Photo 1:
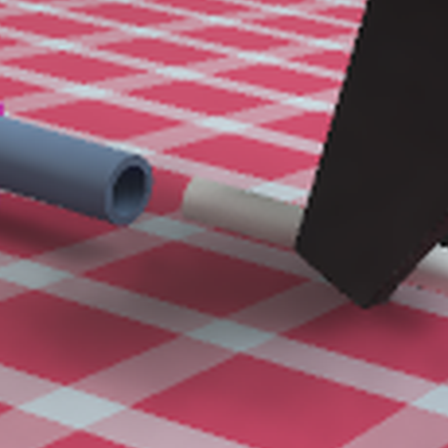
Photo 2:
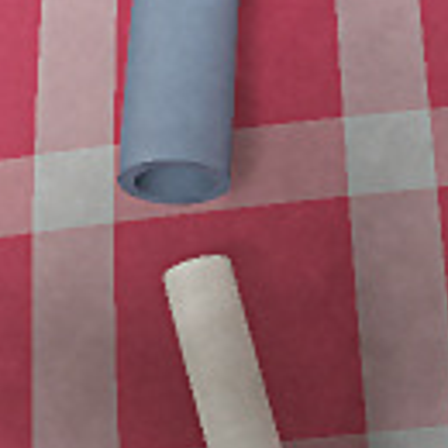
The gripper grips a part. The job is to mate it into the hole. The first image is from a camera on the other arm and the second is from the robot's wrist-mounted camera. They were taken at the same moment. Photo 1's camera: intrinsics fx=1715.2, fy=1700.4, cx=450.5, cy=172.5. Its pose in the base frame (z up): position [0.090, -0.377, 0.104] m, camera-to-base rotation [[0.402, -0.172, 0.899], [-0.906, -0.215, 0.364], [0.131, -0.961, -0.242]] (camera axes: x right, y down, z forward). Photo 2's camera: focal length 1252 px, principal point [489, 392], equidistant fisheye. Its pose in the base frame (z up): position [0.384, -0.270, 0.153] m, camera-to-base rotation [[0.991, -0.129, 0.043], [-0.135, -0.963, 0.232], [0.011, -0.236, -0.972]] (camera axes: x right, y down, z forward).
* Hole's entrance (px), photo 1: [129, 190]
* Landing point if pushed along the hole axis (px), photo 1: [141, 182]
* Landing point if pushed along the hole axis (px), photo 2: [200, 178]
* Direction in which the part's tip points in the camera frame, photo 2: [-0.29, -0.95, 0.14]

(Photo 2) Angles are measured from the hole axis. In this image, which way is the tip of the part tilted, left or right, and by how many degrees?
Left, 16 degrees

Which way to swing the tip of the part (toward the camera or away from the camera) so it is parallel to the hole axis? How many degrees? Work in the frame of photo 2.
Away, 1°
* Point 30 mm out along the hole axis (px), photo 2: [166, 423]

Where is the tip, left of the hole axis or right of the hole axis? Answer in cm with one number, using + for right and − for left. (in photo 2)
0.31

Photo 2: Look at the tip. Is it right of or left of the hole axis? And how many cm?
Right, 0.31 cm
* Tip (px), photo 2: [196, 269]
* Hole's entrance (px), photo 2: [174, 183]
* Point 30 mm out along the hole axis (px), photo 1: [259, 229]
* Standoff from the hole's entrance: 1.17 cm
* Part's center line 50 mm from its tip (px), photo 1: [443, 270]
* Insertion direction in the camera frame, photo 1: [-0.86, -0.23, 0.45]
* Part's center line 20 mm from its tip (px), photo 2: [239, 430]
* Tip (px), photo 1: [190, 196]
